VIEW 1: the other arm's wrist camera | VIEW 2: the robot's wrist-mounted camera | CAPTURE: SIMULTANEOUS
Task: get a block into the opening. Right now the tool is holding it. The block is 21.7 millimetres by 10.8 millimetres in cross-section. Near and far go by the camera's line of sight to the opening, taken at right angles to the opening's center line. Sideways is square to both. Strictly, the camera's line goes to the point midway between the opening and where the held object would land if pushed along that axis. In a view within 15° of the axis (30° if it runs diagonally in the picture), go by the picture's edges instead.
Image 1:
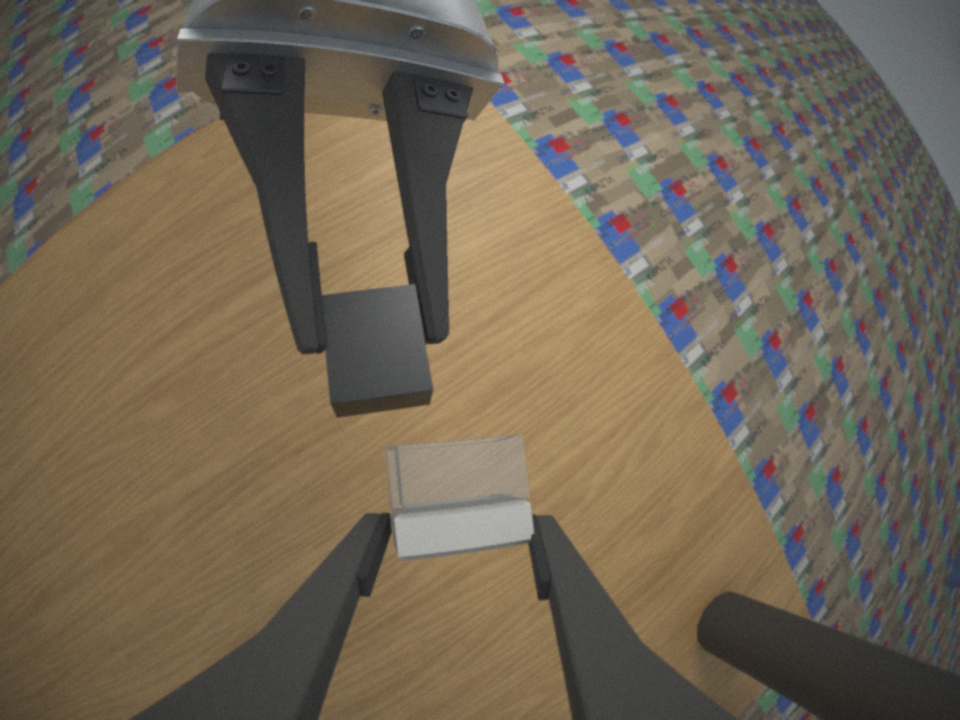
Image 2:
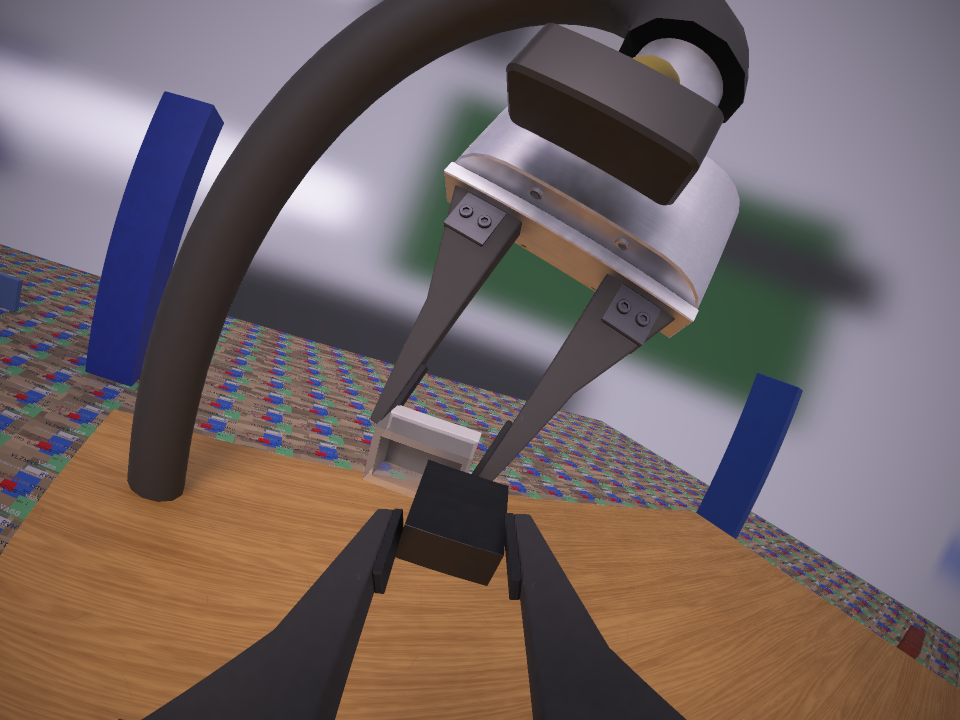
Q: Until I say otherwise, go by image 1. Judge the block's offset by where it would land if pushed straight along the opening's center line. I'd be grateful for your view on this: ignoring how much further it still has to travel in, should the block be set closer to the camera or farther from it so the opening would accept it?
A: farther
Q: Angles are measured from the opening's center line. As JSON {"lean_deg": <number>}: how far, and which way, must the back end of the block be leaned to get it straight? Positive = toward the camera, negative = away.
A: {"lean_deg": 8}
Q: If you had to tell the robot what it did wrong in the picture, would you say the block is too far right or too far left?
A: I'd say it's too far left.
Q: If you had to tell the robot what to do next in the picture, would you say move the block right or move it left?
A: I'd say move it right.
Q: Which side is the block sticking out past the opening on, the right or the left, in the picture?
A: left
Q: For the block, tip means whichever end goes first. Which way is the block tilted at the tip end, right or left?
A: Right
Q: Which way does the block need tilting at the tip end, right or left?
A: Left
